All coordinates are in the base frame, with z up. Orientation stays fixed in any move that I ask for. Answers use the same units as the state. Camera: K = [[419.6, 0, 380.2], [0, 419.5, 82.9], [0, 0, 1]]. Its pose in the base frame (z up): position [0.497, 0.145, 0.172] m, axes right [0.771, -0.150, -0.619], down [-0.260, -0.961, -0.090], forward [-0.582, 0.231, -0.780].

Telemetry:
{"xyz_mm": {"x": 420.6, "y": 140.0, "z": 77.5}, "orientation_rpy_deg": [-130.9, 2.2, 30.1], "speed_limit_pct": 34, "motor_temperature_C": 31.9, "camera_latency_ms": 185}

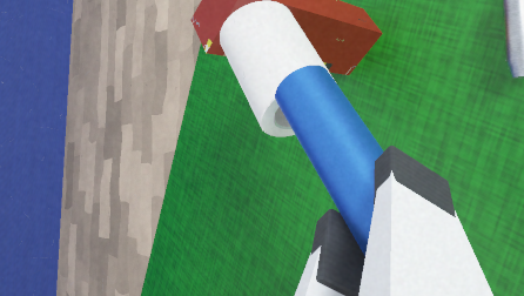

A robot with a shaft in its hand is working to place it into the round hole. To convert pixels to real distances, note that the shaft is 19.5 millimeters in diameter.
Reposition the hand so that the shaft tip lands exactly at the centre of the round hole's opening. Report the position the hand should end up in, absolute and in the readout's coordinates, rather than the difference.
{"x": 407.8, "y": 135.7, "z": 67.3}
